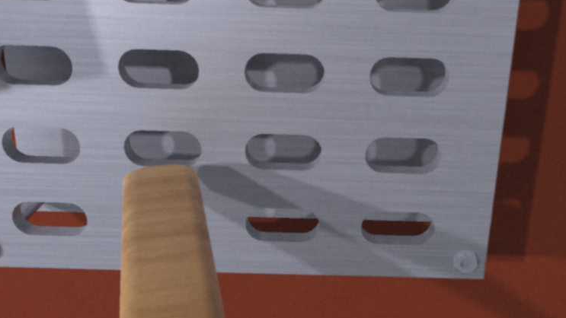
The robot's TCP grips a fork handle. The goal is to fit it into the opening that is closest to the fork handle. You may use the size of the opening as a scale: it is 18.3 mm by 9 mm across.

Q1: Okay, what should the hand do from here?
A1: Tilt the fork handle's rear end 14° to the left and 6° toward the top of the picture, pivoting on its leading end. Move the fork handle 1.7 mm to the left and 2.1 mm toward the top of the picture. Then guide it straight in.

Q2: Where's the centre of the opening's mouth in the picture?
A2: (162, 148)

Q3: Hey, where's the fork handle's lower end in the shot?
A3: (160, 173)

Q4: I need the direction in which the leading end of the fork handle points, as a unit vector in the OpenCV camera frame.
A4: [-0.25, -0.43, 0.87]

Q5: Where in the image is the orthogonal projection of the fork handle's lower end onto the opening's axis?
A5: (151, 164)

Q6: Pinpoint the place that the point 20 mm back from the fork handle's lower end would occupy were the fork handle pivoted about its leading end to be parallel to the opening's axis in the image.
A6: (137, 209)

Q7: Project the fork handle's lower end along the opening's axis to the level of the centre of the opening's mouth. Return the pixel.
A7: (170, 157)
